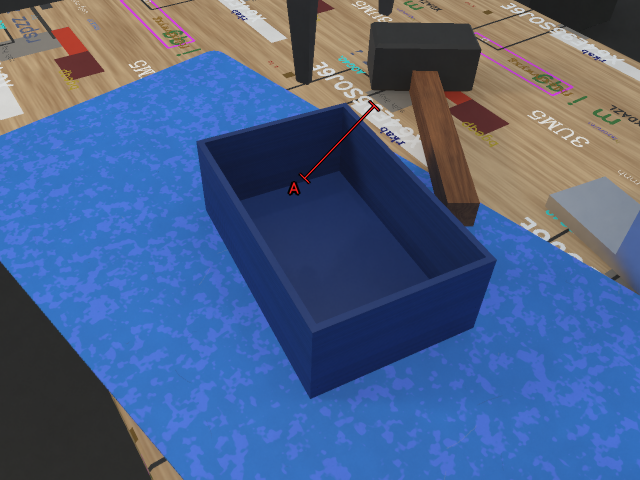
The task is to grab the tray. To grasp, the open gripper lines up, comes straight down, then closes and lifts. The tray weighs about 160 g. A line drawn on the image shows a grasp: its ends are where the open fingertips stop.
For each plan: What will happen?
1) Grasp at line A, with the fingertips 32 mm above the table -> It's held firmly, and lifts cleanly.
